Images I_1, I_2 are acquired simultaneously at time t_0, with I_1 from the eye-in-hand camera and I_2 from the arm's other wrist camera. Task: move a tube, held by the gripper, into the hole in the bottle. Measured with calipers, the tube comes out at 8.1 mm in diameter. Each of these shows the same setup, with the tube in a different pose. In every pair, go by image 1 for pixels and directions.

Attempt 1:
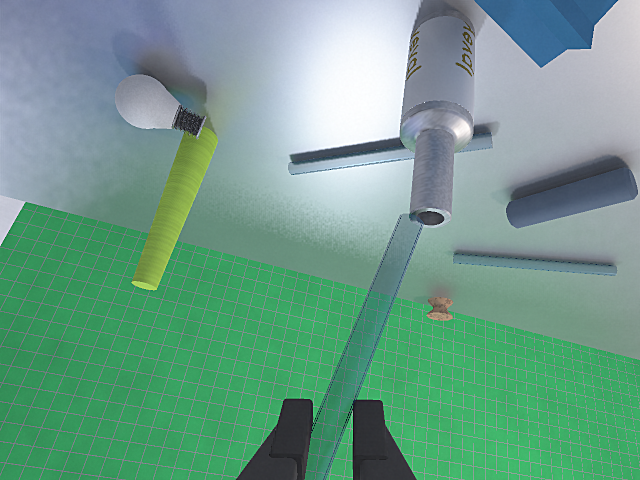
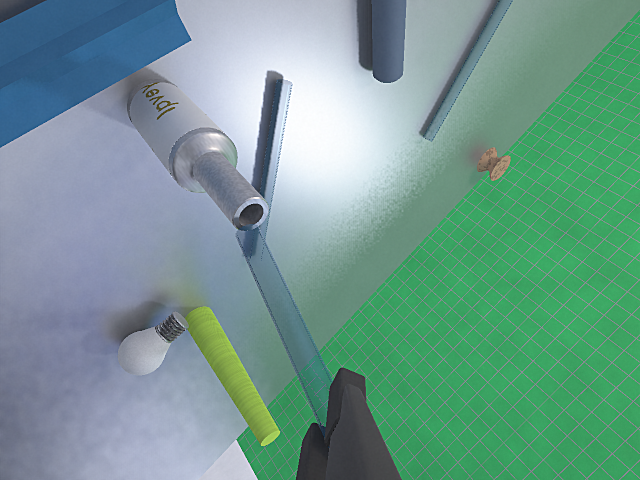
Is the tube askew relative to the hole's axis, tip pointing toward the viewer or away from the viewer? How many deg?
2° away

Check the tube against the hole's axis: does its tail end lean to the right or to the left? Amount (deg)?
14° left

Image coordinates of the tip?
(411, 221)

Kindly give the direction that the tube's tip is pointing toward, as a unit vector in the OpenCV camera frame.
[0.40, -0.83, 0.40]

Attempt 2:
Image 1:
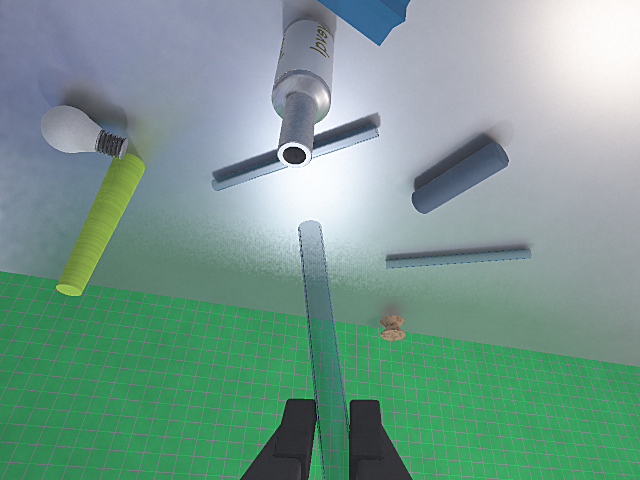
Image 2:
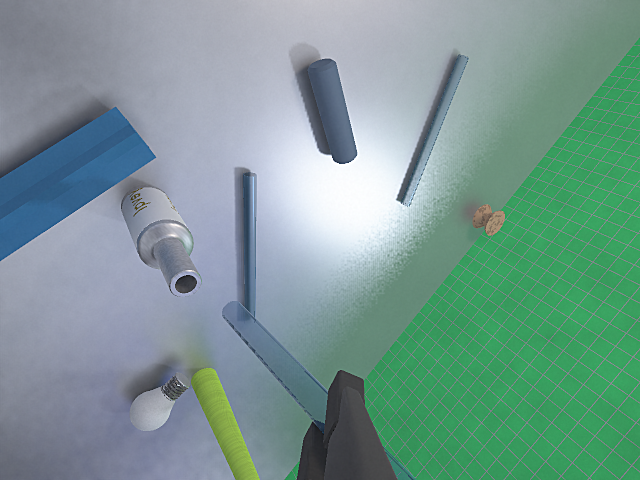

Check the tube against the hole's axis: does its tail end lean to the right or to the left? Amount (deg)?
9° right

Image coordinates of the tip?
(309, 227)

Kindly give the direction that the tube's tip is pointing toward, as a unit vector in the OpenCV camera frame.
[-0.13, -0.80, 0.59]

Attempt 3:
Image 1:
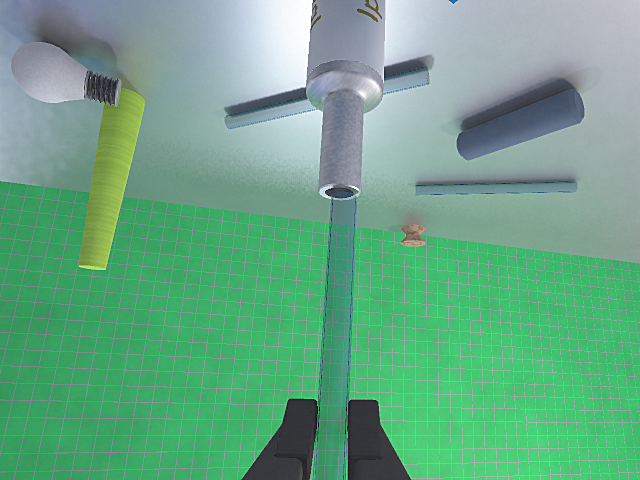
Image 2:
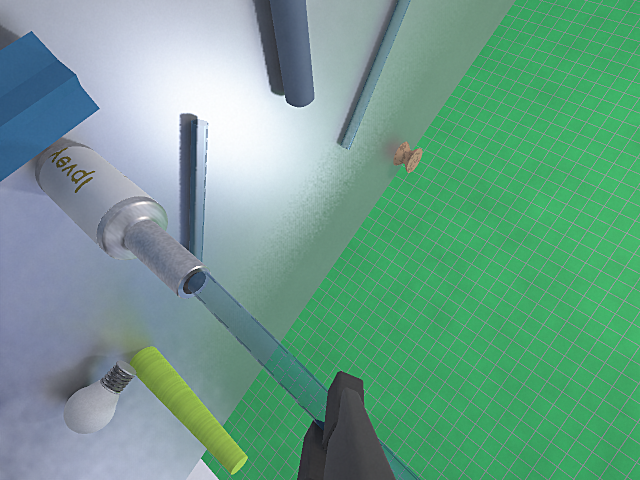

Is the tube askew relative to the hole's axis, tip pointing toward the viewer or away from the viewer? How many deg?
5° away

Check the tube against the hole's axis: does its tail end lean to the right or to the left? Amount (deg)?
0°

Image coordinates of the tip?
(344, 197)

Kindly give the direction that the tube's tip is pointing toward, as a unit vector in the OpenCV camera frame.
[0.06, -0.95, 0.32]

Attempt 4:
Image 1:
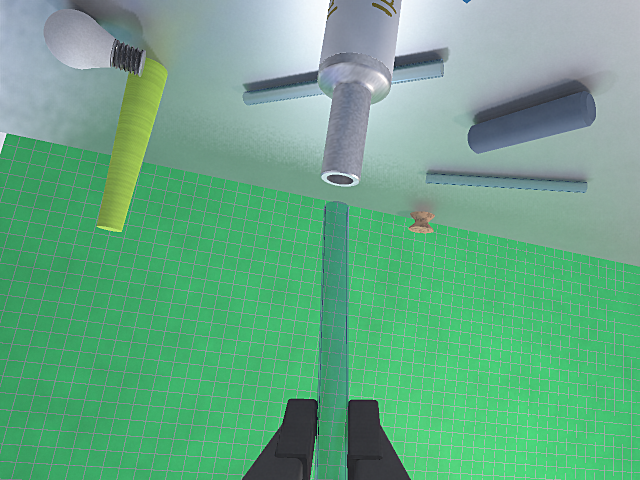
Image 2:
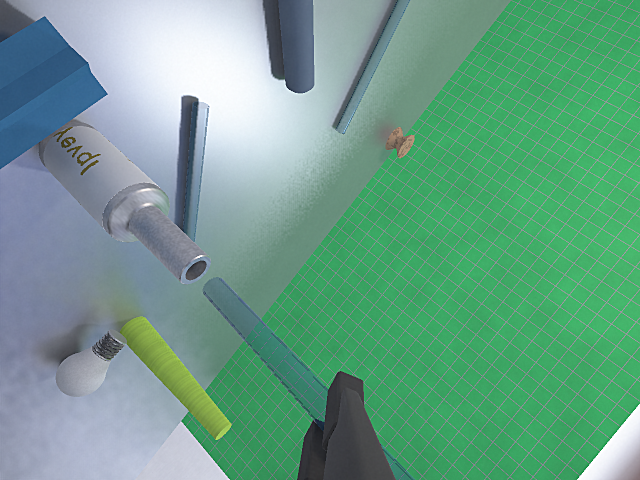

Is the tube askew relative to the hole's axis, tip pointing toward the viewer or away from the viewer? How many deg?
15° away

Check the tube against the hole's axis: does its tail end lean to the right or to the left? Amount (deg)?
6° right

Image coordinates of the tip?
(336, 207)

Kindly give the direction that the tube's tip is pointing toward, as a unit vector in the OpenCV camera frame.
[0.02, -0.90, 0.43]

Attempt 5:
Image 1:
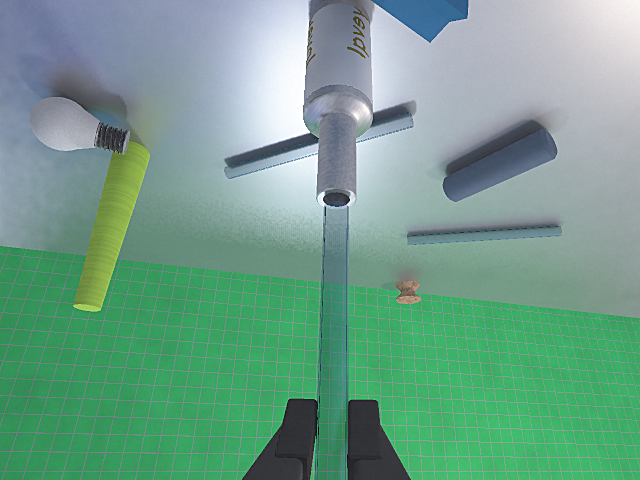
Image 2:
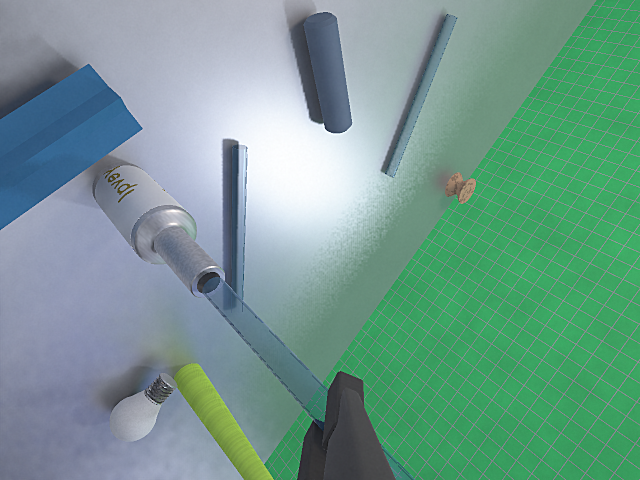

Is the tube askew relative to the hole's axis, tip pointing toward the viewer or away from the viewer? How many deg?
0°

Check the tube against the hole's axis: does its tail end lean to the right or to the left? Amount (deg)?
0°

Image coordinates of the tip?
(336, 207)

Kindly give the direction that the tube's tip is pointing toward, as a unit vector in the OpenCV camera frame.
[0.02, -0.90, 0.43]
